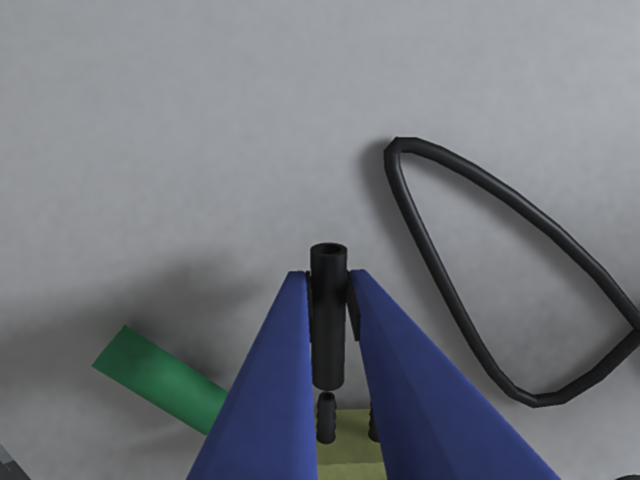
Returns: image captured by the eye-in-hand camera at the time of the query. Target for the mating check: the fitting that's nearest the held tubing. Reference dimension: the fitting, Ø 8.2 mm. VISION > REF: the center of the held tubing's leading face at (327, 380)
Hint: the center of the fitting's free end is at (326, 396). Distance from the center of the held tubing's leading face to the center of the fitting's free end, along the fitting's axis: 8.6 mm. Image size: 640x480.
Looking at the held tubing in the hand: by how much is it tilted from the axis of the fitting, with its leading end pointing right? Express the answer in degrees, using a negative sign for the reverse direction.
0.8

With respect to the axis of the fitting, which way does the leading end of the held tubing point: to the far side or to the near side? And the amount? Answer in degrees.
2.3° to the far side

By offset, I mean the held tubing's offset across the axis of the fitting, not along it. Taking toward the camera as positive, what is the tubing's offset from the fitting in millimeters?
1.3 mm

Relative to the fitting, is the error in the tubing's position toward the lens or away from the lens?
Toward the lens

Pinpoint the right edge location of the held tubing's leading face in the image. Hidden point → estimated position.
(344, 380)

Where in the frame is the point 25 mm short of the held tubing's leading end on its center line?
(328, 324)

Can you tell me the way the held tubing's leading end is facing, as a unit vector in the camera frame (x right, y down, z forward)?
[0.00, 0.93, 0.36]

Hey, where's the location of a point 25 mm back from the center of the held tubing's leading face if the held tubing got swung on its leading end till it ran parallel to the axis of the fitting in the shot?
(329, 323)

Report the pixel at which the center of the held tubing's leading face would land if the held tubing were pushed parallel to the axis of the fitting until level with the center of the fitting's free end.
(327, 398)
